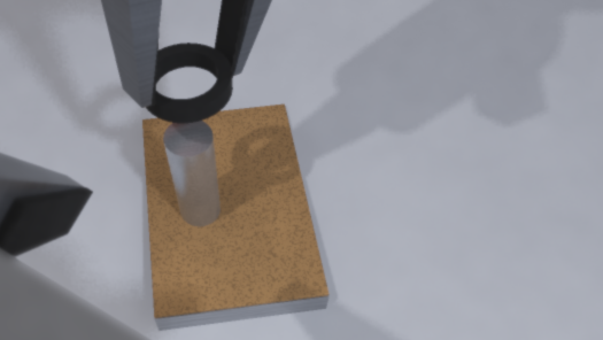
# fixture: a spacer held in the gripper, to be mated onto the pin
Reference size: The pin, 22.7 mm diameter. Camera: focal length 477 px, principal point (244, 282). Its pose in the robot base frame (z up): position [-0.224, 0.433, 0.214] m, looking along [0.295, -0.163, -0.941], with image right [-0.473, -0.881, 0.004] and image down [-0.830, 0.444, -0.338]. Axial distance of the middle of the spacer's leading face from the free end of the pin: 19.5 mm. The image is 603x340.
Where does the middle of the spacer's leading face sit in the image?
(187, 89)
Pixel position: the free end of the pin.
(188, 136)
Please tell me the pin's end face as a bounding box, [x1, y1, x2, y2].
[163, 118, 213, 156]
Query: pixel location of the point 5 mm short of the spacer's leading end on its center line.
(185, 79)
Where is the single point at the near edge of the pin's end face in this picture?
(191, 156)
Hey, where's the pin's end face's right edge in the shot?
(212, 133)
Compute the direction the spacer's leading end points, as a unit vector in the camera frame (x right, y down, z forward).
[0.03, 0.45, 0.89]
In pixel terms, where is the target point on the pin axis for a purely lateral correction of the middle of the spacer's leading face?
(182, 104)
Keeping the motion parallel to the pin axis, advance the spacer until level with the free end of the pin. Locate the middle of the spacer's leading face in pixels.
(192, 123)
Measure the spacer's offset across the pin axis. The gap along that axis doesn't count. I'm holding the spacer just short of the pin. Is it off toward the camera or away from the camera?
It's off away from the camera.
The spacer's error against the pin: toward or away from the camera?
Away
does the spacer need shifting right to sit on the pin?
no
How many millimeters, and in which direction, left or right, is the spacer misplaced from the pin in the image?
2.7 mm, right
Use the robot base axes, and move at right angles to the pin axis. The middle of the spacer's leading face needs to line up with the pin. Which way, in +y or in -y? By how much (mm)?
+y, 5.0 mm
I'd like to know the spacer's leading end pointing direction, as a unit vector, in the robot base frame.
[-0.12, 0.02, -0.99]
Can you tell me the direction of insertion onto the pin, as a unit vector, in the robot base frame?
[-0.09, 0.03, -1.00]
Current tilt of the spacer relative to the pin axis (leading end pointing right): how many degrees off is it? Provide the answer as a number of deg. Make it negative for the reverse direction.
1
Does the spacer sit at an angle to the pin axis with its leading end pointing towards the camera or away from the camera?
Towards
